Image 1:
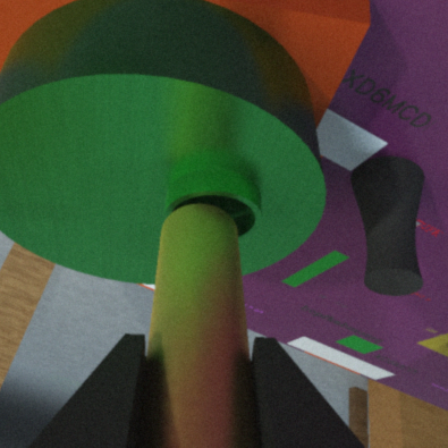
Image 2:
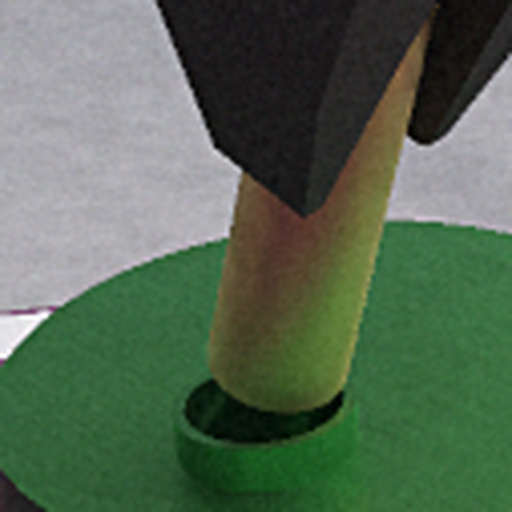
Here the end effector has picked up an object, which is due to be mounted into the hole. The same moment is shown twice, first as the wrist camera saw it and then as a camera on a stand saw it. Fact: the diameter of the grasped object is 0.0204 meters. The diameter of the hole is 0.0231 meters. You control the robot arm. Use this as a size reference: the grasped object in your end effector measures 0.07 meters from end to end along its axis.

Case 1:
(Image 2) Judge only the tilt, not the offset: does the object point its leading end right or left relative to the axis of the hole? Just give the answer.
Left
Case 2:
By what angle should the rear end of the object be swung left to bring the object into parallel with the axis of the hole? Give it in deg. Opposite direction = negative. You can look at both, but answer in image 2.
12.9
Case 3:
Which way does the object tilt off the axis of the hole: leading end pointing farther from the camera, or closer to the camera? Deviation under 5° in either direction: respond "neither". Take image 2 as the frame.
Farther
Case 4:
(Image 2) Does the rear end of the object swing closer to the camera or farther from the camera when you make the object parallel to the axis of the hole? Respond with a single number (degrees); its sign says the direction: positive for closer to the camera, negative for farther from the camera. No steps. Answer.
-16.1
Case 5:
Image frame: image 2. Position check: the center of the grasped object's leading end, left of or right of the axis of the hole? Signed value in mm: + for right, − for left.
2.0
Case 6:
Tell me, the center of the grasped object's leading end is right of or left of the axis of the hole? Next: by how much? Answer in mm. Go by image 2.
Right, 2.0 mm
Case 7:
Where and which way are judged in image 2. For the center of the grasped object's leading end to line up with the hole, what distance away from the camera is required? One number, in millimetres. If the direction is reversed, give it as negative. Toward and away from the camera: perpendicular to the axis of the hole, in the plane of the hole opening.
-3.1
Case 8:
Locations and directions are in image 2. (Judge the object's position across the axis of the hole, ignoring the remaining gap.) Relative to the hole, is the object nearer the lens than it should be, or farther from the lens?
Farther
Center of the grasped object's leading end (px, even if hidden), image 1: (199, 230)
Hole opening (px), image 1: (213, 219)
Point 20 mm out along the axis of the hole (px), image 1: (211, 288)
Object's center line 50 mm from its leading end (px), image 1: (198, 402)
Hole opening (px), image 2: (263, 402)
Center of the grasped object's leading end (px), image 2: (274, 371)
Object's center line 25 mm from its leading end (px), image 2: (303, 239)
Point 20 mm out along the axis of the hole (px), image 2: (251, 276)
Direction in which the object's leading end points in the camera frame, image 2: [-0.11, 0.58, 0.81]
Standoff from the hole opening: 3.0 mm
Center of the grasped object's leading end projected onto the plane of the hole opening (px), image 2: (276, 390)
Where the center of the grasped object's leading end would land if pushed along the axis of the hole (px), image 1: (199, 221)
